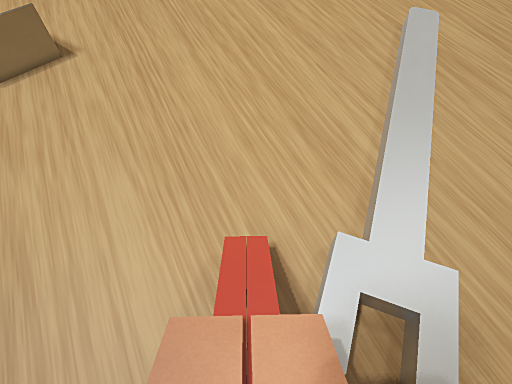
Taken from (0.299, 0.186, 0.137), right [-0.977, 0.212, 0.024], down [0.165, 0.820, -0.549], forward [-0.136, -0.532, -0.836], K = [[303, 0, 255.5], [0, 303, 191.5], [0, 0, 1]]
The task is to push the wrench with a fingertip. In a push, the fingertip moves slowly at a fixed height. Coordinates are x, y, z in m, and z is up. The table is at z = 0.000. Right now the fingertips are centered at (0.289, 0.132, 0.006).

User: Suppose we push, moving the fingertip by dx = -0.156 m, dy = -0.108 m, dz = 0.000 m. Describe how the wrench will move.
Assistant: It slides, and turns clockwise by about 5° (seen from above).
